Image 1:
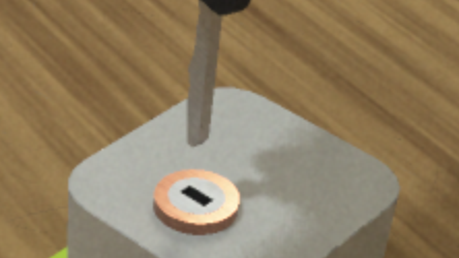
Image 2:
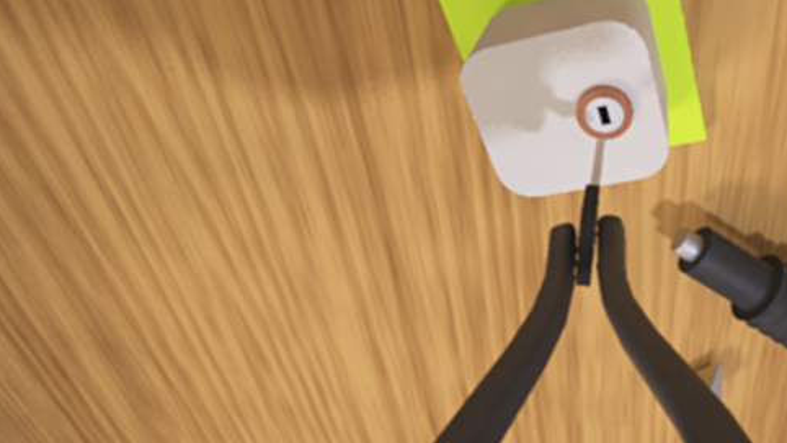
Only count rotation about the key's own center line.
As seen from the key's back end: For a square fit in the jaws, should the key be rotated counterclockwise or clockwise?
Counterclockwise
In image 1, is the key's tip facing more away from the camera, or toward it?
Away
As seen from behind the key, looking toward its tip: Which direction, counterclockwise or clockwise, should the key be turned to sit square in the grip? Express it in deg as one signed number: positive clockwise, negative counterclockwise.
-18
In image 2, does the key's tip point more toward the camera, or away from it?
Away
